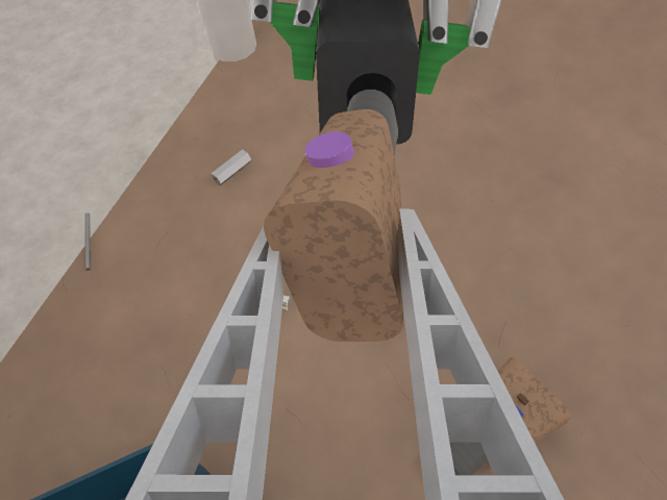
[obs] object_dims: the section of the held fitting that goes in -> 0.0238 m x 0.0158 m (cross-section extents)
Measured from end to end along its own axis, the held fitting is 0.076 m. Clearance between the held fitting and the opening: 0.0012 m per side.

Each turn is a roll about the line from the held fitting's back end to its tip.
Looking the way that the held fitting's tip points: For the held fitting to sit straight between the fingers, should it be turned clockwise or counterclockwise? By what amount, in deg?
13° clockwise
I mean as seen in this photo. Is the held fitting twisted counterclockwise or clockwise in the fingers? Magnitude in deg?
13° counterclockwise
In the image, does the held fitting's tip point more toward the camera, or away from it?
away
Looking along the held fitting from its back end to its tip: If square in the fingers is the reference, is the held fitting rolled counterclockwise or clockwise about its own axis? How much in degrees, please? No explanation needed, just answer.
13° counterclockwise
